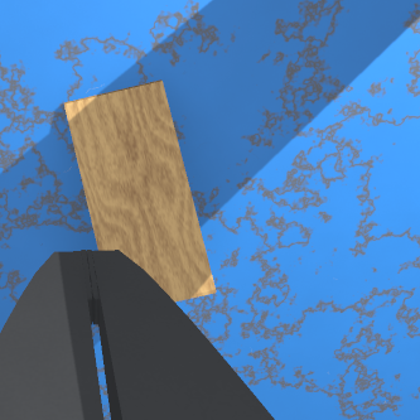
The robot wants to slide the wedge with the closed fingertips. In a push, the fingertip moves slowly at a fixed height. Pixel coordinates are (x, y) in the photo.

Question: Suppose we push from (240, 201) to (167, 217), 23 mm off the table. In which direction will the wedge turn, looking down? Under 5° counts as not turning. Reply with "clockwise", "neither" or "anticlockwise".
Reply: neither
